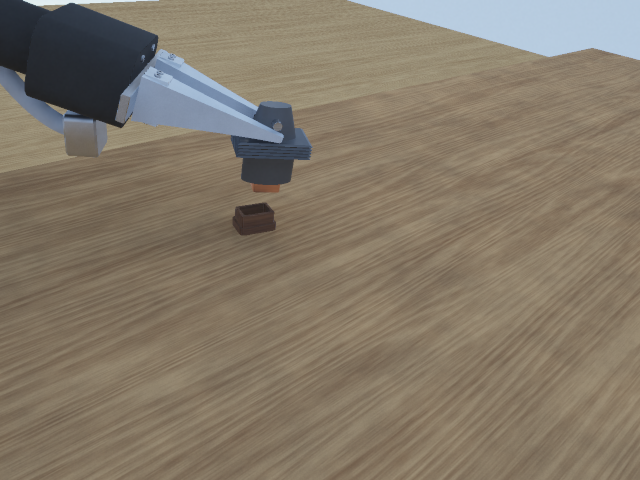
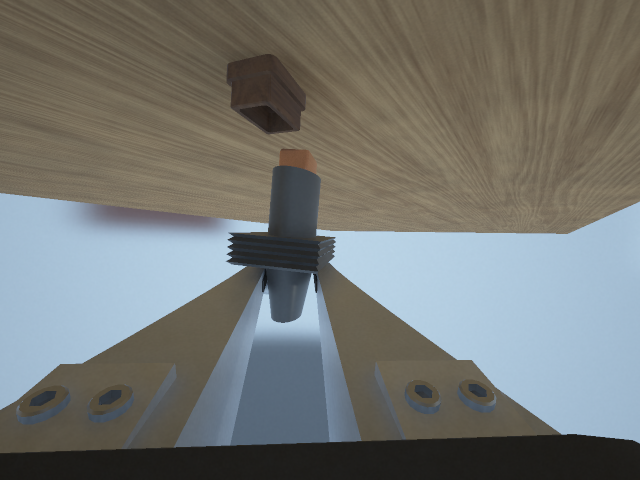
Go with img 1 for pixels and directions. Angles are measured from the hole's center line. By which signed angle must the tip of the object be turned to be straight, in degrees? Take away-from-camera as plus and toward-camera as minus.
-2°
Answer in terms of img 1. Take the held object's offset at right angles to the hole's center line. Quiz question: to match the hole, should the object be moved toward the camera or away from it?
Toward it
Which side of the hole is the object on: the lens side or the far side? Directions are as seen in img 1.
the far side
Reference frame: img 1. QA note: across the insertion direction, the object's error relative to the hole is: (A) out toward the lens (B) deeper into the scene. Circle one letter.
B
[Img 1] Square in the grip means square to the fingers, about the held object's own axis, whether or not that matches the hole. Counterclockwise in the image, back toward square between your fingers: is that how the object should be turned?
No
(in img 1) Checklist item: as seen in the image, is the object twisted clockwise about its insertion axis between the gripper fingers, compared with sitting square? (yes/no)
No
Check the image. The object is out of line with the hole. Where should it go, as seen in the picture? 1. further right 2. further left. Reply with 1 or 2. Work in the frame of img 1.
2
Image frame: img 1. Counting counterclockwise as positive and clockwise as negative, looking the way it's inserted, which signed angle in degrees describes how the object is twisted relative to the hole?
-12°
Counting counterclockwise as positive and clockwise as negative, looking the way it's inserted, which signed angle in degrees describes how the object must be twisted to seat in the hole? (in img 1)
12°
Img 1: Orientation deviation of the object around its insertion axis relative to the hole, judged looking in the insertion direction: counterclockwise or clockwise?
clockwise
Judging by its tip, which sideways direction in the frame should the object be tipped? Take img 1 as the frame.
Right
